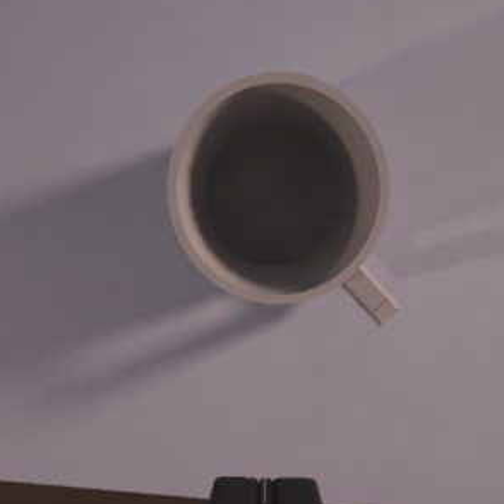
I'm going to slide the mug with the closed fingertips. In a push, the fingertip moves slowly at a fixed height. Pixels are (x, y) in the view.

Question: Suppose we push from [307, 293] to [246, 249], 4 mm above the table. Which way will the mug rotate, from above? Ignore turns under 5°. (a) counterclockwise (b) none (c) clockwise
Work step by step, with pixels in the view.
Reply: In the view, it goes mostly left.
The center of mass is at [284, 206].
The push's line passes below the center of mass.
Pushing left, below the center of mass, turns it clockwise.
Answer: c
